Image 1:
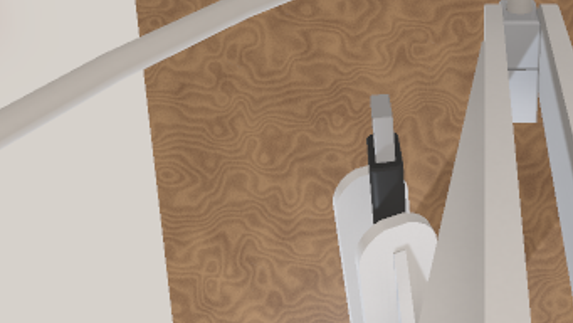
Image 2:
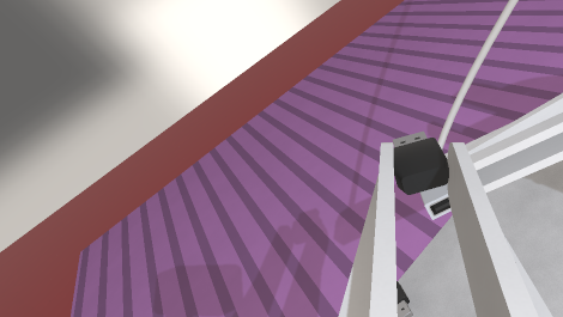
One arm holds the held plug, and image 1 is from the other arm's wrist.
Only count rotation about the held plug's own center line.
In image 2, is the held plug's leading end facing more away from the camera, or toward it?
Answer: Away
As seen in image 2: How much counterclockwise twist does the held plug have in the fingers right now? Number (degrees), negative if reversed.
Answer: 14.1
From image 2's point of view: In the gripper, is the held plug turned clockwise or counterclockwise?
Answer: Counterclockwise
